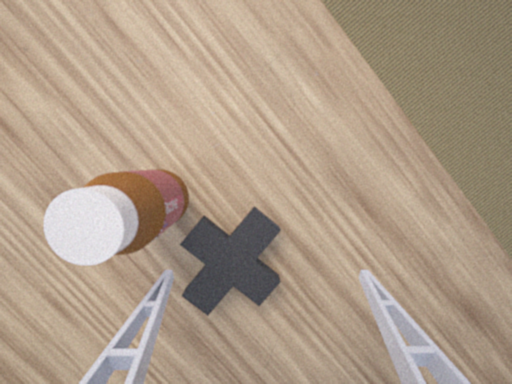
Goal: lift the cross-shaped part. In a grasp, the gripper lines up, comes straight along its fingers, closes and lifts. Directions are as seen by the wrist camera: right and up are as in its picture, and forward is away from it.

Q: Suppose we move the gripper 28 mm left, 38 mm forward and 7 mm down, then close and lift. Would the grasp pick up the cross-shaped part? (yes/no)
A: yes

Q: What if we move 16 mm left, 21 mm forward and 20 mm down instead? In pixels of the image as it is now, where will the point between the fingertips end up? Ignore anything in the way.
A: (238, 295)

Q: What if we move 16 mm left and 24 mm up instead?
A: (237, 227)

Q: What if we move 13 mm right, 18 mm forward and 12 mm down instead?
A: (288, 284)

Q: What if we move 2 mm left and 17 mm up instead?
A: (263, 240)
